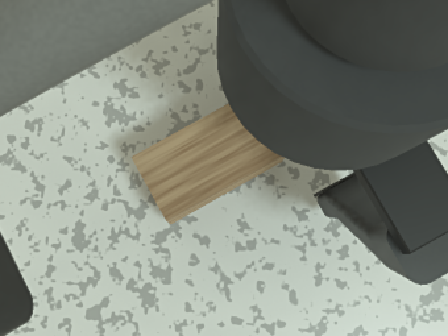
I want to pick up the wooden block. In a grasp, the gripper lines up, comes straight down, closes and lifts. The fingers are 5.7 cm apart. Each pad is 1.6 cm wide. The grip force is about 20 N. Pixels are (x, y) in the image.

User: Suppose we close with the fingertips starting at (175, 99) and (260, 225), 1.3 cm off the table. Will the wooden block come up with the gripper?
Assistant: Yes
